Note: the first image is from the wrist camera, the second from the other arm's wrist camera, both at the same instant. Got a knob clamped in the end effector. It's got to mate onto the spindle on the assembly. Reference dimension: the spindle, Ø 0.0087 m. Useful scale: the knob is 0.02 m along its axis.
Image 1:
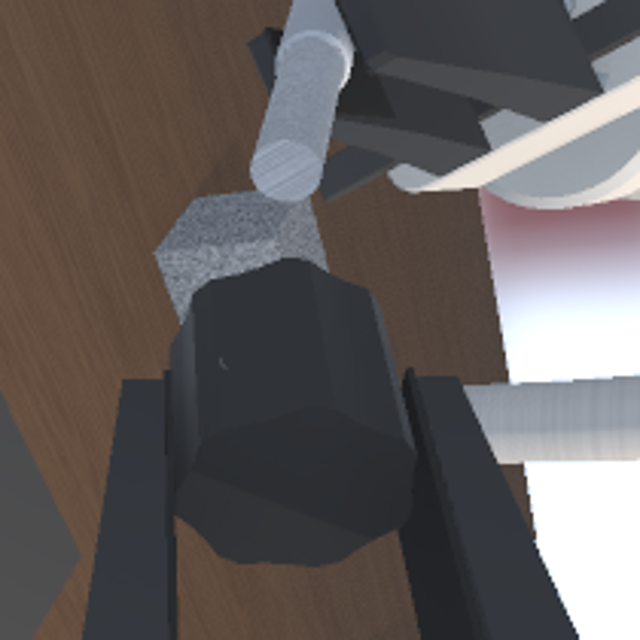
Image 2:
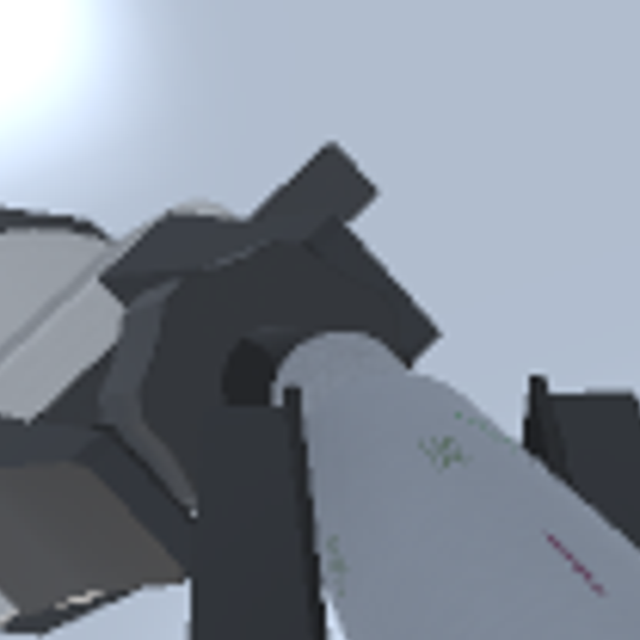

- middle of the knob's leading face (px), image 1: [276, 342]
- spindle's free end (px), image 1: [285, 171]
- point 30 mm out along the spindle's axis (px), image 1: [246, 327]
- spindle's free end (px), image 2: [341, 400]
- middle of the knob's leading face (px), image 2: [279, 383]
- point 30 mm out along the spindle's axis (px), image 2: [303, 347]
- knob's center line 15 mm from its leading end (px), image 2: [237, 388]
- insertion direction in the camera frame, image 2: [0.02, 0.19, -0.98]
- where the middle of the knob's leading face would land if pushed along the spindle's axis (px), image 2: [311, 446]
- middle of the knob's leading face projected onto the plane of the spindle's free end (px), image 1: [311, 181]
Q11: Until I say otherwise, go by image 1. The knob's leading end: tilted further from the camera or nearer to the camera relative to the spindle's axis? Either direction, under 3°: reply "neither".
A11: neither
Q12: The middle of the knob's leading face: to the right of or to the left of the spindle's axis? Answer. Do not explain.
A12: right
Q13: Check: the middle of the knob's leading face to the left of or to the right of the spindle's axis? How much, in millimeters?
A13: 3.4 mm right
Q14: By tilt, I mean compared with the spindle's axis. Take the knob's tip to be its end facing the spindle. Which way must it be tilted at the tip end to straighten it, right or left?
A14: right
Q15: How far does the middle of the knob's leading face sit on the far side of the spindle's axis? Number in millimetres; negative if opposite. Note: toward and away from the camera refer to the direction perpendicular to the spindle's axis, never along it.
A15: 0.6
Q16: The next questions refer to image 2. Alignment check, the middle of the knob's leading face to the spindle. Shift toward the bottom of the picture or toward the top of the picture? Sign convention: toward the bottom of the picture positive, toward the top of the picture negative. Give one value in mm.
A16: -2.9
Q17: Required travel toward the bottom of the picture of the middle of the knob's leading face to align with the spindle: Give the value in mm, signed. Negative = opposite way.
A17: -2.9
